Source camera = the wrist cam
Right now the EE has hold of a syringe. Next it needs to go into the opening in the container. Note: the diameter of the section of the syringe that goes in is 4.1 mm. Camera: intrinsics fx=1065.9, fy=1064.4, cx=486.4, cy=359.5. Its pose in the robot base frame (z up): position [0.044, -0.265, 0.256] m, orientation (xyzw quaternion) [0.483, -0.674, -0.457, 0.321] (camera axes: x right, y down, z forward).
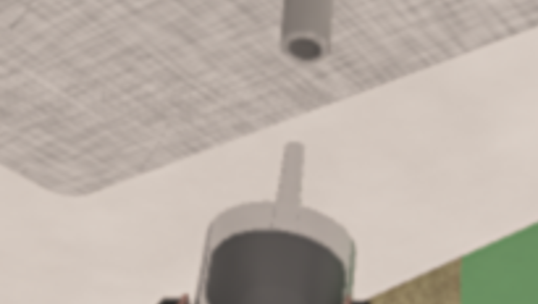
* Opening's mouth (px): (304, 49)
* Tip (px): (295, 147)
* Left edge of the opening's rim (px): (287, 46)
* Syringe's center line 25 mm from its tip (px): (278, 271)
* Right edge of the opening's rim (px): (321, 51)
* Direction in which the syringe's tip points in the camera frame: [0.01, -0.87, 0.50]
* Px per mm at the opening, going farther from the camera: 3.6
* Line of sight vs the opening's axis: 52°
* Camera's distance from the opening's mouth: 19.6 cm
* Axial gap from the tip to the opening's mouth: 20.4 mm
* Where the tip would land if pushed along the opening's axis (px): (304, 47)
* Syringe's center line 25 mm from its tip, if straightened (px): (282, 282)
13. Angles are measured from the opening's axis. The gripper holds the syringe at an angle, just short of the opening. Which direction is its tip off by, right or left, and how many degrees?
Right, 2 degrees
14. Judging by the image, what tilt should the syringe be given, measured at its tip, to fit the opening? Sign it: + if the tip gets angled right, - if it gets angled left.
-2°
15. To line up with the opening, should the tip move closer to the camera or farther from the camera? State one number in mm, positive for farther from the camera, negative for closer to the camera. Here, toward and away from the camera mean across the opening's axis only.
0.3
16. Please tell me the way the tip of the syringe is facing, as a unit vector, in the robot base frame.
[-0.13, 0.04, -0.99]
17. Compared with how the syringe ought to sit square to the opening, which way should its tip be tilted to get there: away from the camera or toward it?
Toward it
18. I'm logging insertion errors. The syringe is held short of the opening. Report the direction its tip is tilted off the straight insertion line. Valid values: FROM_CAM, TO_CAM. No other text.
FROM_CAM
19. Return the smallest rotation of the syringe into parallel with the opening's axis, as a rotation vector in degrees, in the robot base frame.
[-2, -8, 0]
